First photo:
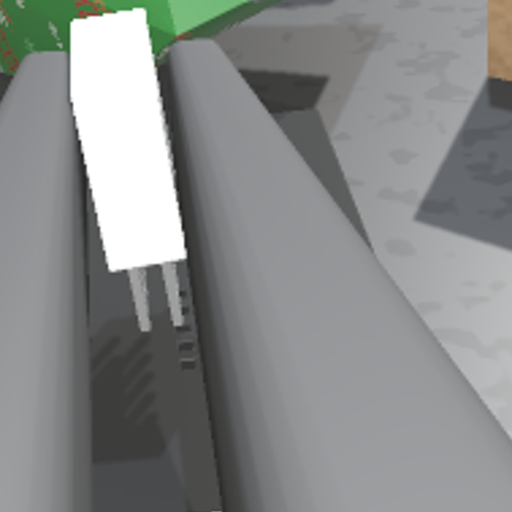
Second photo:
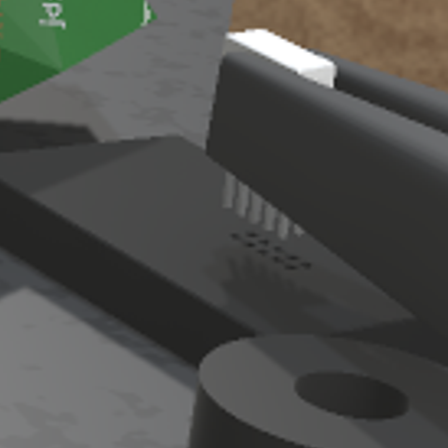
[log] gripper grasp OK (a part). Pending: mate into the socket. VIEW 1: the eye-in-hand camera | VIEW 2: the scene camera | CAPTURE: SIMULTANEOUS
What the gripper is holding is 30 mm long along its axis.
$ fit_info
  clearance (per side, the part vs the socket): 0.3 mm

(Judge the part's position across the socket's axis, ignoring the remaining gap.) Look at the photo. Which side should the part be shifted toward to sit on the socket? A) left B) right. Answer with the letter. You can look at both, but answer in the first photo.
B
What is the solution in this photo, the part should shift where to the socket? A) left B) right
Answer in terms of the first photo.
B
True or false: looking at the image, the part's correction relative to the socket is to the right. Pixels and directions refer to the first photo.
True
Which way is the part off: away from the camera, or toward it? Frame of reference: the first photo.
toward
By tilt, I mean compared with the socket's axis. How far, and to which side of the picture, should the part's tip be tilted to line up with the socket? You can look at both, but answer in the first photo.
4° to the left
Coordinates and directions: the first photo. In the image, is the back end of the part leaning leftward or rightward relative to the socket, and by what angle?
Leftward, 4°
